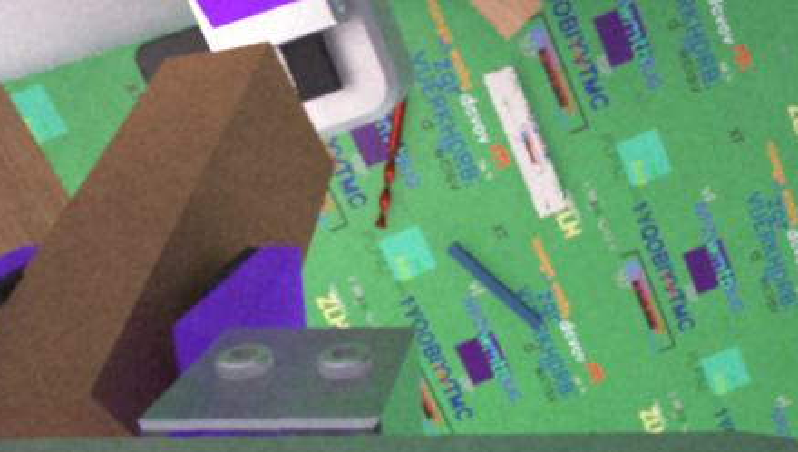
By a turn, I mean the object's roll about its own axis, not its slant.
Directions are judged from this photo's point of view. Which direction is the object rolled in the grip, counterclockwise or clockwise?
Counterclockwise
